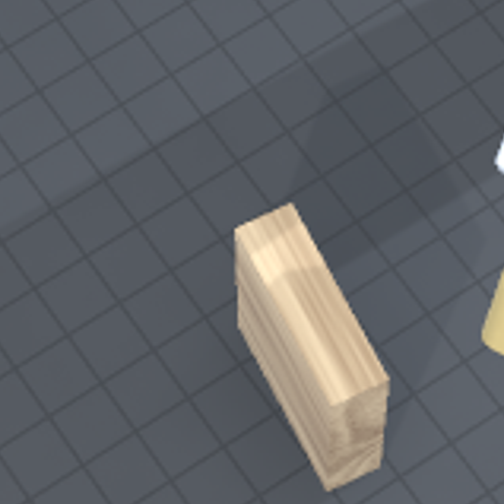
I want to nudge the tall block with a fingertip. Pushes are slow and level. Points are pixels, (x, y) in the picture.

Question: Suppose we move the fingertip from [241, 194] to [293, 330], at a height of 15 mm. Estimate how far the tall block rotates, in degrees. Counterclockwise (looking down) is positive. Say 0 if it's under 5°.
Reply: 0
